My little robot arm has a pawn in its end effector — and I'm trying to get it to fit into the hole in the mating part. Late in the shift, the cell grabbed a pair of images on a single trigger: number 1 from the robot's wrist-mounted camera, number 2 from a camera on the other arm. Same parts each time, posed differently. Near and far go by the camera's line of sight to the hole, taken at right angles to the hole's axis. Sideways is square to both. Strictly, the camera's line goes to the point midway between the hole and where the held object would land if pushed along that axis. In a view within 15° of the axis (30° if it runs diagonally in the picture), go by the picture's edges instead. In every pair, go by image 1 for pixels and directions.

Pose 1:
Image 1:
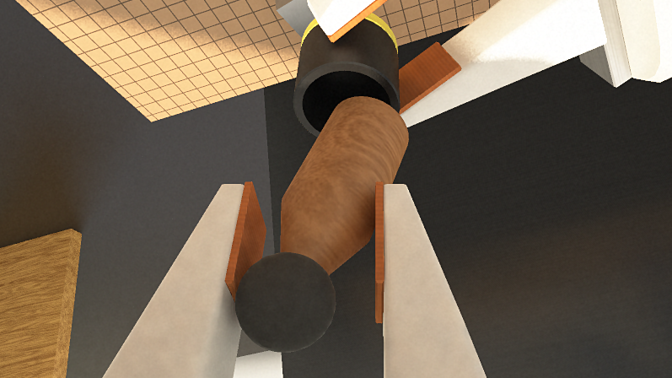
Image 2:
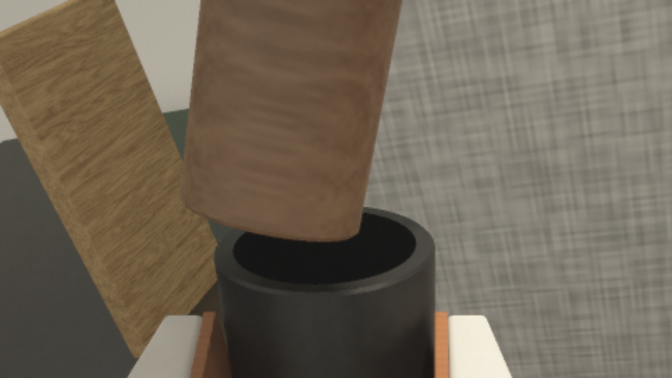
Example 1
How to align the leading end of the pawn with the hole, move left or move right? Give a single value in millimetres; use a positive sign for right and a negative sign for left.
-6.0
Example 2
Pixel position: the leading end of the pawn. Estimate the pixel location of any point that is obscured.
[369, 130]
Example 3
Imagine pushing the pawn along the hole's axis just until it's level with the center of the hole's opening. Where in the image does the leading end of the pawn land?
[369, 117]
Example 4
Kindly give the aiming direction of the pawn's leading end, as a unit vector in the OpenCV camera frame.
[0.28, -0.72, 0.63]

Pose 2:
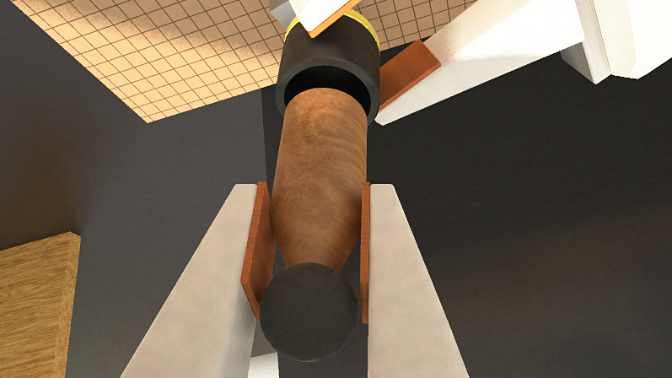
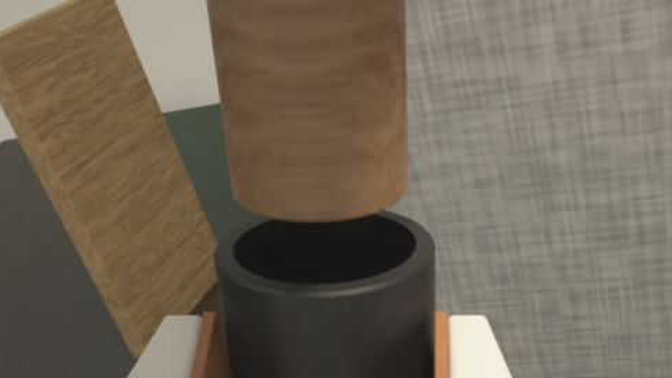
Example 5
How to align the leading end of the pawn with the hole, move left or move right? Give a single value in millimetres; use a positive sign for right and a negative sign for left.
0.0
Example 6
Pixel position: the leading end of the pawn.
[326, 120]
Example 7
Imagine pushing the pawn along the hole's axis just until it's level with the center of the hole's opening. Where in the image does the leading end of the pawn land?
[327, 102]
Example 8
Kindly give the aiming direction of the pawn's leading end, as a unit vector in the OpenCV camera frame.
[0.00, -0.81, 0.59]

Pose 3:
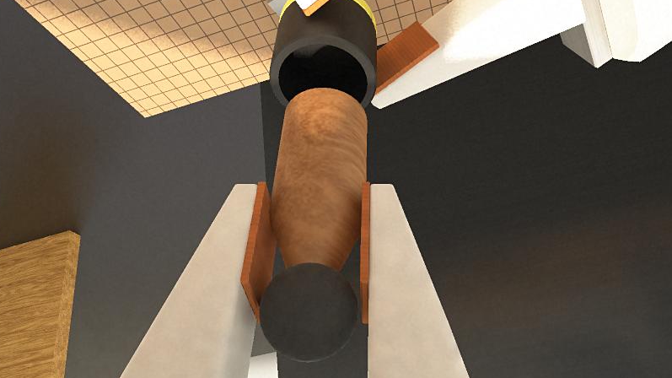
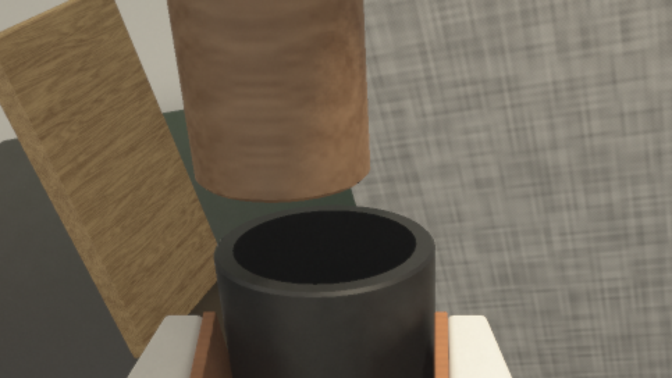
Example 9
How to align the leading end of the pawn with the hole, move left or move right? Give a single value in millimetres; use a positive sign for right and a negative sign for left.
-1.6
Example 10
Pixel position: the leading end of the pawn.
[326, 120]
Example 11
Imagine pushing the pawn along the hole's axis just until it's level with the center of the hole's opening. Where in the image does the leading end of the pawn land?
[328, 98]
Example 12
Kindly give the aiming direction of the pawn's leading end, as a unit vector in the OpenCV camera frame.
[0.00, -0.81, 0.59]

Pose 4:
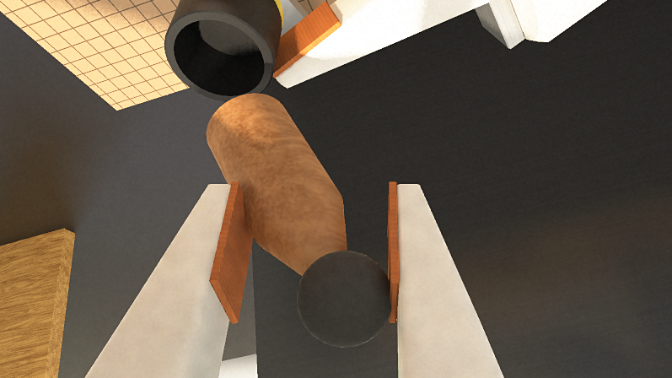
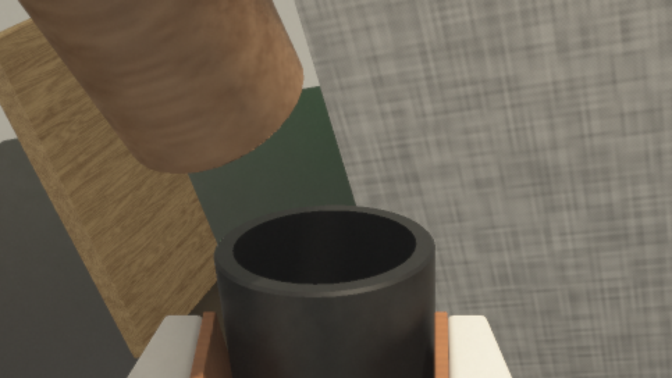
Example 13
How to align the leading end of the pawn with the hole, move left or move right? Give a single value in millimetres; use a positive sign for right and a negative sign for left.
-10.4
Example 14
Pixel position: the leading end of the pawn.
[247, 128]
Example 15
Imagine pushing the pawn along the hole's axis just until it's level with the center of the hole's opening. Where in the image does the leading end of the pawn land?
[257, 83]
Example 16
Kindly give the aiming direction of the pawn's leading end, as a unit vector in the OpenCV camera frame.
[-0.48, -0.72, 0.50]
